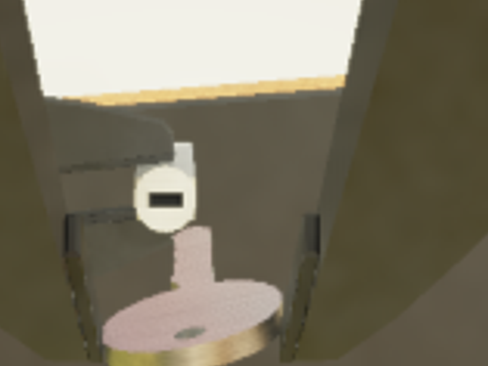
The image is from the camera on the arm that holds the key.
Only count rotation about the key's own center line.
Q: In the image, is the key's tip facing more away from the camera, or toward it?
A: away
